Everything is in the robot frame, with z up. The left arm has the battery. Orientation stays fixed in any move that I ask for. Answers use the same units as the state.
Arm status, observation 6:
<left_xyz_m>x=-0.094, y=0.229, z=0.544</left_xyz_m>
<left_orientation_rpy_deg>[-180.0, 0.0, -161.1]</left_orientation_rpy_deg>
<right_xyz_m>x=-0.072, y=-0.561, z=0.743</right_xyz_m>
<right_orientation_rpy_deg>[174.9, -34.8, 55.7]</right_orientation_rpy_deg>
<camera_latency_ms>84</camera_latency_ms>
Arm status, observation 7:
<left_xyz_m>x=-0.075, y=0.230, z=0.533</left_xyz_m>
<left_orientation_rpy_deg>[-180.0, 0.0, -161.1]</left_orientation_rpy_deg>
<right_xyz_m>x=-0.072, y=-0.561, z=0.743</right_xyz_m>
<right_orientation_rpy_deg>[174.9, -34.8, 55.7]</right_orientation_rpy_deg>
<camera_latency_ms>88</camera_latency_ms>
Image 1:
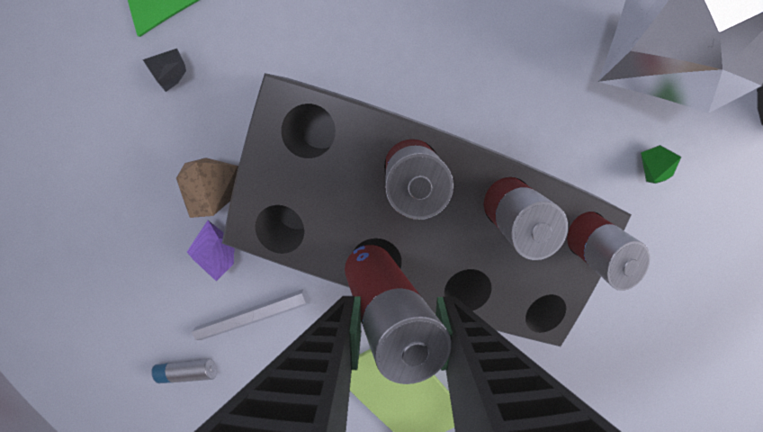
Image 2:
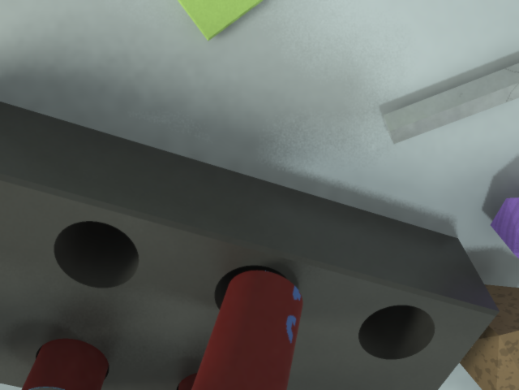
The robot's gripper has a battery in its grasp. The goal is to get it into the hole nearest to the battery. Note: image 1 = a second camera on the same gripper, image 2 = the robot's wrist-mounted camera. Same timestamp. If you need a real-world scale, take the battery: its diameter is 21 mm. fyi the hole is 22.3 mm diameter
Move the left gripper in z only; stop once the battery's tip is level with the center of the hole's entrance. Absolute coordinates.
x=-0.075, y=0.230, z=0.531

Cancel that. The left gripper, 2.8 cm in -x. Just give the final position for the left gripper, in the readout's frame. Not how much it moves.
x=-0.103, y=0.230, z=0.533
